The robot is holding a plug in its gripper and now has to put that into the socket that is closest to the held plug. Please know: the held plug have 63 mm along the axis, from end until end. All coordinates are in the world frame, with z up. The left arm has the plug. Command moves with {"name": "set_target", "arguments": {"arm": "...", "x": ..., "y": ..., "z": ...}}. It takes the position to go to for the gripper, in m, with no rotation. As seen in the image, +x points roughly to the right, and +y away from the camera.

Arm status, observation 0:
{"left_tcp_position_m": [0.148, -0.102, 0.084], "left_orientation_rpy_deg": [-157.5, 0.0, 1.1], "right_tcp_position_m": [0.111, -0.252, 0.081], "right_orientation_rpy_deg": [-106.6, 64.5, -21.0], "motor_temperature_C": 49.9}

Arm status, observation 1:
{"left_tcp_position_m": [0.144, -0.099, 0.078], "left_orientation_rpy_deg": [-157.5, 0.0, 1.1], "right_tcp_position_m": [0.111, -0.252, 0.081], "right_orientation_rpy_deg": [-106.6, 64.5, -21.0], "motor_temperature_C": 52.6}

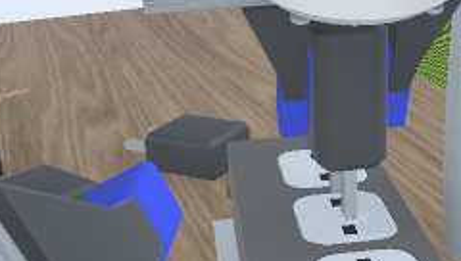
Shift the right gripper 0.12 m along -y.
{"name": "set_target", "arguments": {"arm": "right", "x": 0.111, "y": -0.372, "z": 0.081}}

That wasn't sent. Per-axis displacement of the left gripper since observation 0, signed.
[-0.004, 0.003, -0.006]

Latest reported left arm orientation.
[-157.5, 0.0, 1.1]
